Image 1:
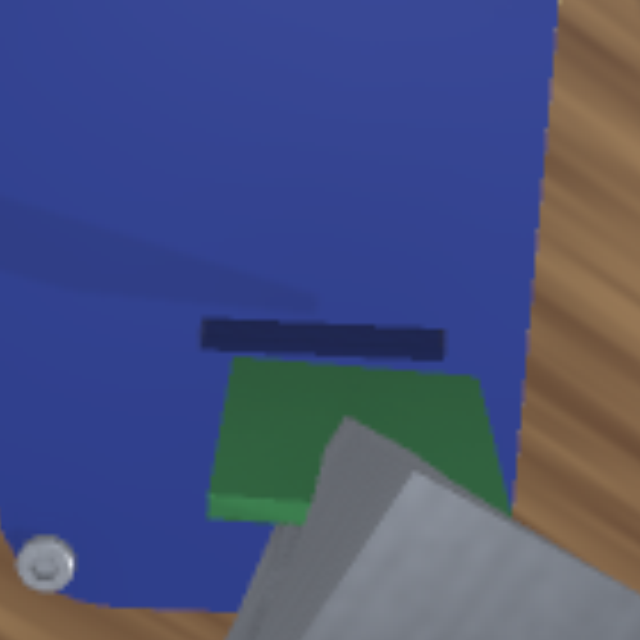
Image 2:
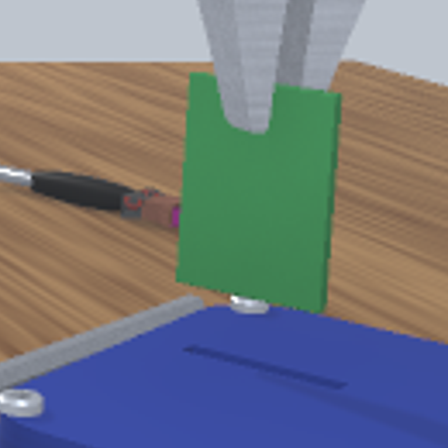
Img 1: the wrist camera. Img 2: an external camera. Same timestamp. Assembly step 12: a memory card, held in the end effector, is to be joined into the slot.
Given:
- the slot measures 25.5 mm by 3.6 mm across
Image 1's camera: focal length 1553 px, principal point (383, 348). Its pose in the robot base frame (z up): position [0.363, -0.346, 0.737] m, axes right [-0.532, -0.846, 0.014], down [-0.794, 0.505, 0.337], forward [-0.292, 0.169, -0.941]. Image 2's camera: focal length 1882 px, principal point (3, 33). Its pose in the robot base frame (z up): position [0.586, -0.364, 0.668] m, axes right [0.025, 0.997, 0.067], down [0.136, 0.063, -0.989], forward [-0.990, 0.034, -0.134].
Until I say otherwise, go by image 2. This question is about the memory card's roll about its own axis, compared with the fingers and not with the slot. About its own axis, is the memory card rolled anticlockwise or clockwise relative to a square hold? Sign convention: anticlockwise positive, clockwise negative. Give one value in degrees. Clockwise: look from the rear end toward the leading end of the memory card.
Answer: +26
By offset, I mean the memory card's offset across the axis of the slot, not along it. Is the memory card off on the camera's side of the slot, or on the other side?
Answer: the other side
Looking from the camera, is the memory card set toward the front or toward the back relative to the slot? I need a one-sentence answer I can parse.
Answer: It is set toward the back.
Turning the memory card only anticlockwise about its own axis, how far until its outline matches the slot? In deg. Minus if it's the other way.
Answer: +3
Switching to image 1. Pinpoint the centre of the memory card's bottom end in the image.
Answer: (355, 375)
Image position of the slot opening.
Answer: (322, 339)
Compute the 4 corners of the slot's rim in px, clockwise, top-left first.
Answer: (200, 317), (446, 329), (444, 361), (199, 350)
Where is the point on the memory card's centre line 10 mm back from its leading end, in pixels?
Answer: (356, 414)
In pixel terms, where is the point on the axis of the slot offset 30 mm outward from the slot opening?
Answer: (314, 455)
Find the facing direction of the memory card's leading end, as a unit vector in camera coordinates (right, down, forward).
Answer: [-0.03, -0.34, 0.94]
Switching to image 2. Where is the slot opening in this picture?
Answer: (263, 366)
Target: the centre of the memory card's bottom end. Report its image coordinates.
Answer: (249, 296)
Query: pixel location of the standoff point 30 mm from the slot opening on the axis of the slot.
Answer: (281, 167)
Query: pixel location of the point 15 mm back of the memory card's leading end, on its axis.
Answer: (256, 197)
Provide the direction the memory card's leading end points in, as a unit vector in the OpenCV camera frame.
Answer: [-0.05, 0.99, 0.13]
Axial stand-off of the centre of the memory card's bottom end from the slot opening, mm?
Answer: 10 mm
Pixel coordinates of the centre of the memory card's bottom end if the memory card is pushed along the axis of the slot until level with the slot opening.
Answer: (243, 361)
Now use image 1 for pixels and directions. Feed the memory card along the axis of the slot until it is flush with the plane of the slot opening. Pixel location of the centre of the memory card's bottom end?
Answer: (355, 341)
